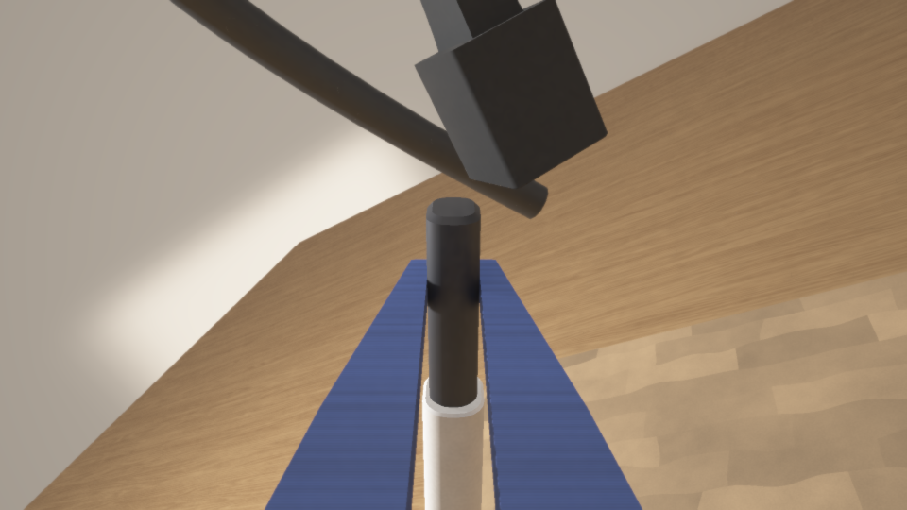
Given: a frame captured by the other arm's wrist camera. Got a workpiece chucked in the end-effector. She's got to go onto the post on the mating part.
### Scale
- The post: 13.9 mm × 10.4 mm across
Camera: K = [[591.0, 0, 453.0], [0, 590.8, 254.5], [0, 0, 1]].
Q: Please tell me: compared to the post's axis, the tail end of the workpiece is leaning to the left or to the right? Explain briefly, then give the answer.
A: Leading end at (534, 158)
20 mm back along its center line: (488, 56)
If it were straight, that would be at (540, 44)
The difference has a component of 51.3 px to the left
At about 5.8 px/mm, that's 51.3 / 5.8 = 8.8 mm
Its tail end leans asin(8.8 / 20) = 26° that way, so its leading end points to the right
Answer: Left
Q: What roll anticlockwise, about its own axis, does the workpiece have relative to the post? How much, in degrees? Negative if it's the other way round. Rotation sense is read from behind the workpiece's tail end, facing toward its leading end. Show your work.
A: Across its leading end, its midline runs from (490, 184) to (576, 133)
Matched to the post, that would run from (486, 181) to (583, 135)
So it's rolled about 22° anticlockwise
Answer: 22
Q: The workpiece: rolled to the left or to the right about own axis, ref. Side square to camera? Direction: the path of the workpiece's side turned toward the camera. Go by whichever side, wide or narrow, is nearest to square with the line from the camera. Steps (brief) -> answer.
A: Across its leading end, its midline runs from (490, 184) to (576, 133)
Square to the camera, that would run from (486, 181) to (584, 135)
So it's rolled about 23° to the right
Answer: Right
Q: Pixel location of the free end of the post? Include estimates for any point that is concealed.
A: (453, 206)
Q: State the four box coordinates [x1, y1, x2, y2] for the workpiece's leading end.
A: [468, 132, 611, 190]
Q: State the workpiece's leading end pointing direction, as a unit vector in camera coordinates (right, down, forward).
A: [0.44, 0.83, 0.33]
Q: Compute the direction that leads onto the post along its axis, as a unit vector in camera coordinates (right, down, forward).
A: [0.00, 0.92, 0.40]
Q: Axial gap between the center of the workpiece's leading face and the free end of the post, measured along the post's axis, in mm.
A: 9.4 mm
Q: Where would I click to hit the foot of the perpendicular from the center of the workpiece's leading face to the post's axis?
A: (453, 158)
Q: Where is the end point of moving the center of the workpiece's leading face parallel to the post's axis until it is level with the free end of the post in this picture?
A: (531, 206)
